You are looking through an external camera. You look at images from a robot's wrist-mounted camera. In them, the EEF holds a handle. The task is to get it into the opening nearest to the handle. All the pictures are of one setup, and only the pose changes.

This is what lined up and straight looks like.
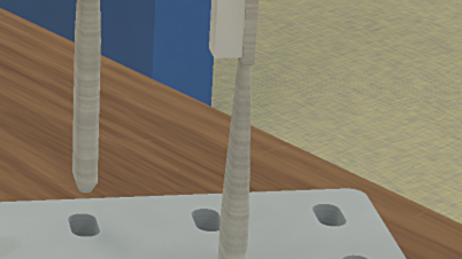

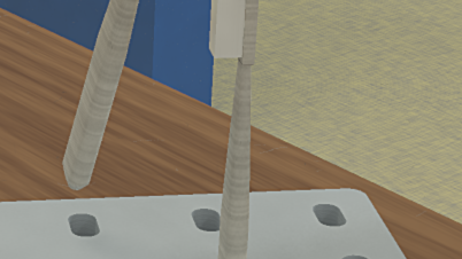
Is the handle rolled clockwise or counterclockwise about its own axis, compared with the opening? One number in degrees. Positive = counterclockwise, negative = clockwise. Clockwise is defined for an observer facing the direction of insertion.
6
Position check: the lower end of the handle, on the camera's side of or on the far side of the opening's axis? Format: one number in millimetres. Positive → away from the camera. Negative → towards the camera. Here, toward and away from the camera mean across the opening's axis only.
-2
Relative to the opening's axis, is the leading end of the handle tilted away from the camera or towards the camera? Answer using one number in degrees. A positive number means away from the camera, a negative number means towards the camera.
8
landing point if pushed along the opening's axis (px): (72, 226)
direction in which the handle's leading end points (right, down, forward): [-0.24, 0.77, 0.59]

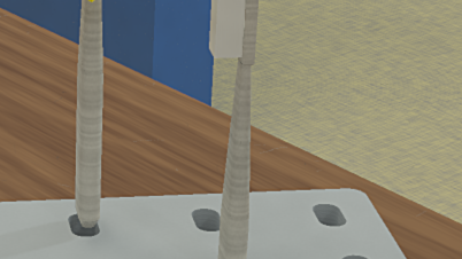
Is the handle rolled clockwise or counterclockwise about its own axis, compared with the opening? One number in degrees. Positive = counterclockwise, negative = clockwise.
0
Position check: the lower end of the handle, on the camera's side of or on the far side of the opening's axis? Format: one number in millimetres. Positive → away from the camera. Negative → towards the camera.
0
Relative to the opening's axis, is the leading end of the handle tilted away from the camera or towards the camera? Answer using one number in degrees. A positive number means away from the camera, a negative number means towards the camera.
0
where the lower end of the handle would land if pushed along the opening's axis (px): (87, 225)
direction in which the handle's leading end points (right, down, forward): [-0.02, 0.88, 0.48]

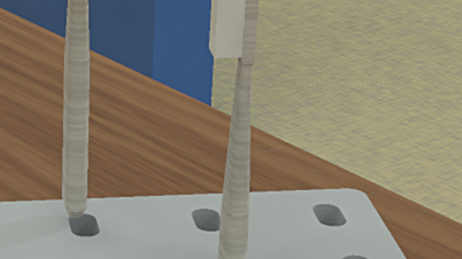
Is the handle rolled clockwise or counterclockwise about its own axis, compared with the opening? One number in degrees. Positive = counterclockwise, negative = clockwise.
0
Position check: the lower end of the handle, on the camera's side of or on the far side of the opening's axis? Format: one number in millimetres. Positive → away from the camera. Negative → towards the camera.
5
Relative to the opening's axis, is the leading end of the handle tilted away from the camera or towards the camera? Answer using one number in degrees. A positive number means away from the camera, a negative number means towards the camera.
0
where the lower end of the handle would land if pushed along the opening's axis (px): (74, 218)
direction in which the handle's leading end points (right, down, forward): [-0.02, 0.88, 0.48]

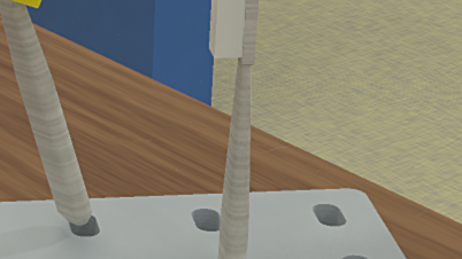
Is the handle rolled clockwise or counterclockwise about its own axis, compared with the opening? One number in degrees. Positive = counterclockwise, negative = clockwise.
28
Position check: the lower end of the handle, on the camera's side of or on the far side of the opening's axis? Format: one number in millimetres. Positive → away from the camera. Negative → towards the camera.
-3
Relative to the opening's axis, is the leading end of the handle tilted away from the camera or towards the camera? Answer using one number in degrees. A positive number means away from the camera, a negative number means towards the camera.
2
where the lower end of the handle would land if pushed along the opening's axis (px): (77, 228)
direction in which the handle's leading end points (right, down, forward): [0.25, 0.83, 0.50]

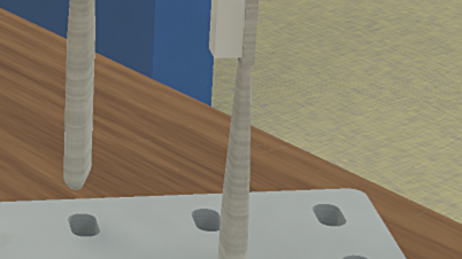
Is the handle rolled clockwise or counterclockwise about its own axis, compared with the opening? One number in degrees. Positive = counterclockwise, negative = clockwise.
-20
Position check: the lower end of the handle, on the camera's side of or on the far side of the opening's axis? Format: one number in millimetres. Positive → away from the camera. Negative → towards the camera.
3
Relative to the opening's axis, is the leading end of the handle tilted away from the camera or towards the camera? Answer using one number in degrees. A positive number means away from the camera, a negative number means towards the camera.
2
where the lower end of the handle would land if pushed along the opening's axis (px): (76, 221)
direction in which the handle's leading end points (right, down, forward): [-0.03, 0.85, 0.52]
